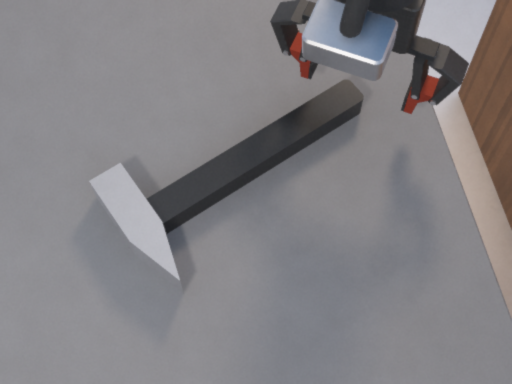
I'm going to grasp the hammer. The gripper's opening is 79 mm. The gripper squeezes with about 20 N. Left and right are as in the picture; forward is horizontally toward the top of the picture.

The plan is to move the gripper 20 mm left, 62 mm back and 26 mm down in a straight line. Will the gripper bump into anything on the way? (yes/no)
yes
